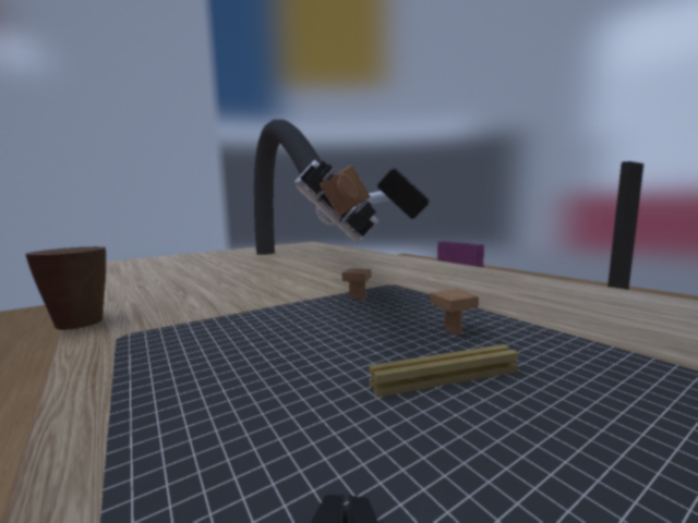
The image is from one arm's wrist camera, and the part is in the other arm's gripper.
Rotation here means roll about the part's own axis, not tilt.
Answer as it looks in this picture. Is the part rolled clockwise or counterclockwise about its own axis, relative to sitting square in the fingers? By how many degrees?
Clockwise, 15.6°
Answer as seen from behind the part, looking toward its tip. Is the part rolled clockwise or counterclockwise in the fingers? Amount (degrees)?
Counterclockwise, 15.6°
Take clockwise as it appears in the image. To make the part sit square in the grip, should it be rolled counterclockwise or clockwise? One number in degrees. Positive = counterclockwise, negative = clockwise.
15.6
